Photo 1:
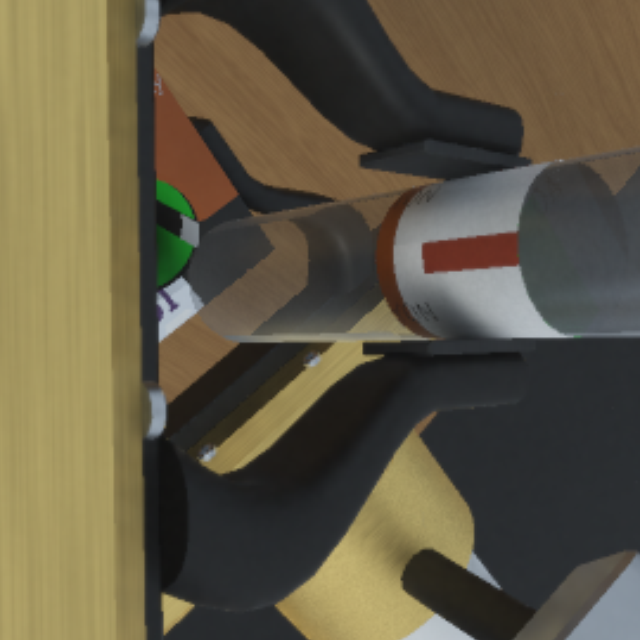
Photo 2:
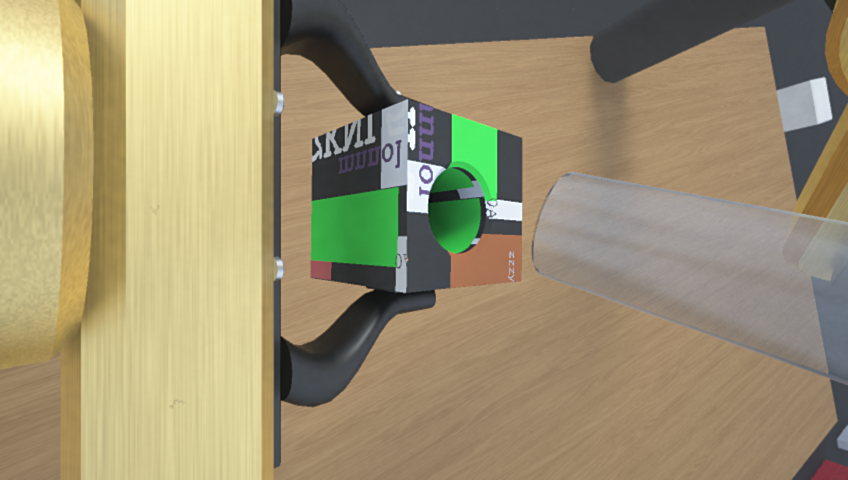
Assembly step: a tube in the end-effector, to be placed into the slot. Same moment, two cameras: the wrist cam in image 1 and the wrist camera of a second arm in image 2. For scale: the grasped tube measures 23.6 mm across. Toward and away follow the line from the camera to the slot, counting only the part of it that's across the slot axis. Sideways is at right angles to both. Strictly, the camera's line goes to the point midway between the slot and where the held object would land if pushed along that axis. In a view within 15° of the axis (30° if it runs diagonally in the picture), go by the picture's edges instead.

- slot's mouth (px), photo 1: (143, 238)
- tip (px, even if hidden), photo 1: (242, 281)
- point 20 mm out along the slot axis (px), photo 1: (180, 262)
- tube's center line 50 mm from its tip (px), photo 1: (415, 264)
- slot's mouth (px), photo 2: (462, 210)
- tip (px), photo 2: (554, 223)
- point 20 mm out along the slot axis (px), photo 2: (521, 205)
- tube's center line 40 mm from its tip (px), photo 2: (789, 287)
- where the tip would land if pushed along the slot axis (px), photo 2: (450, 227)
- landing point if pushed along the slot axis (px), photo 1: (178, 243)
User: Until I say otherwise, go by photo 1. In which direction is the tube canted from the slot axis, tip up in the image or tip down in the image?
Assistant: down
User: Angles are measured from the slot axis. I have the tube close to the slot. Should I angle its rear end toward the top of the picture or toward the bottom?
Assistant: Bottom
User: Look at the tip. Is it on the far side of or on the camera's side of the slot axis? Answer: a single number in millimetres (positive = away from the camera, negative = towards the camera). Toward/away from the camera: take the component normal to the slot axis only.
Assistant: 6.8
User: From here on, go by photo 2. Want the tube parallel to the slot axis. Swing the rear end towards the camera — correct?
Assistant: yes
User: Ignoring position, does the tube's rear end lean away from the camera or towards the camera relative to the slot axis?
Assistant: away
